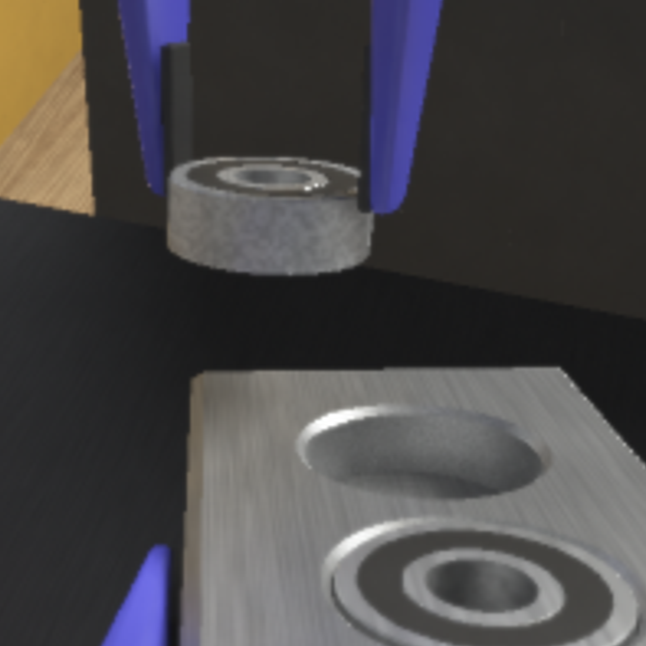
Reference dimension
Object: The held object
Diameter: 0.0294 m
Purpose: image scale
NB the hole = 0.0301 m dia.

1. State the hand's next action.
Swing the held object's back end 4° left, pivoting on its leading end. Shift the held object 22.0 mm right and 26.0 mm towards the camera. Then slide it straight in.
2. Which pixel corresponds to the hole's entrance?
(420, 447)
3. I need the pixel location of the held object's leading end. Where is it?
(267, 245)
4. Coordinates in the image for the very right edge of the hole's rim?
(541, 451)
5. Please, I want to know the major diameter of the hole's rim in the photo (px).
238 px
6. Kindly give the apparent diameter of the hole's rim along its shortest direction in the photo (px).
88 px
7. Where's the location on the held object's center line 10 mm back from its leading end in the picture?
(272, 176)
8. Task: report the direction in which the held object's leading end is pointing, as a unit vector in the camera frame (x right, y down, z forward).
[-0.02, 0.89, 0.45]
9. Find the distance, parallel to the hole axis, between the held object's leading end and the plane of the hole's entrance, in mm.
20.5 mm
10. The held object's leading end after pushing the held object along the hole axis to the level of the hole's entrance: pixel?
(265, 378)
